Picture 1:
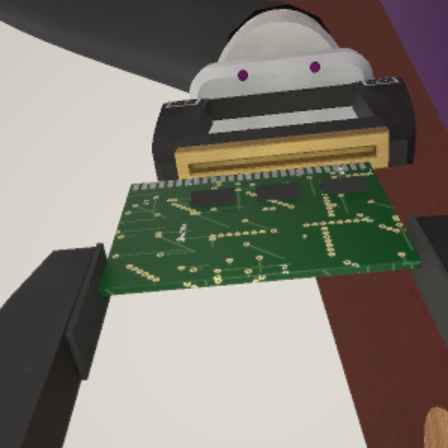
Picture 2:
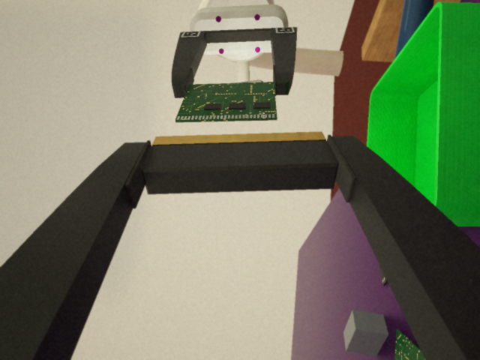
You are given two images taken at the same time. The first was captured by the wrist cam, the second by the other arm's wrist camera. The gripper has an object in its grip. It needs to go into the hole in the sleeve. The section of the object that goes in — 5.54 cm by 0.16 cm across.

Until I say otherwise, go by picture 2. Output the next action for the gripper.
Swing the object's tail end 3.3° left and 7.0° away from the camera, pivoting on its leading end. Move the object 6.4 mm right and 9.1 mm towards the camera. Then slide it straight in.
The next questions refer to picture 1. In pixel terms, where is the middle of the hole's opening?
[281, 160]
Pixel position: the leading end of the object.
[249, 175]
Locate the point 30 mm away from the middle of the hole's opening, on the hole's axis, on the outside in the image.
[282, 191]
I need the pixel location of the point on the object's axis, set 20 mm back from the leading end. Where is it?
[253, 214]
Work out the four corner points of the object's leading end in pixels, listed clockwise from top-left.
[134, 183], [365, 161], [365, 168], [135, 189]
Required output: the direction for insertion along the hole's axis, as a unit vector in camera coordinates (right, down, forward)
[0.05, -0.50, 0.86]
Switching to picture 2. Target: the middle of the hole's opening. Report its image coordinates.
[239, 145]
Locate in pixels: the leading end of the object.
[225, 120]
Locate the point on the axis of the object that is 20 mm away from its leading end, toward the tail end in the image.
[228, 102]
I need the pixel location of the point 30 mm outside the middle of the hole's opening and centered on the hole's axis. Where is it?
[238, 115]
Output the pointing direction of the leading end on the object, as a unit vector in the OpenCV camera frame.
[-0.04, 0.68, -0.73]
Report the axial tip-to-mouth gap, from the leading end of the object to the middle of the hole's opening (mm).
43.9
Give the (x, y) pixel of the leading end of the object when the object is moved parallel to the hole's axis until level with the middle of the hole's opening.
[223, 164]
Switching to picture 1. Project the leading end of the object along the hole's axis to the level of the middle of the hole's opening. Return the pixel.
[256, 133]
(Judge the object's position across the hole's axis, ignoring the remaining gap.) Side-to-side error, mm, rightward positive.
-7.9 mm
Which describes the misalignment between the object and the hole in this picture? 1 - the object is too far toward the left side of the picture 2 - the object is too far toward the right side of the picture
1
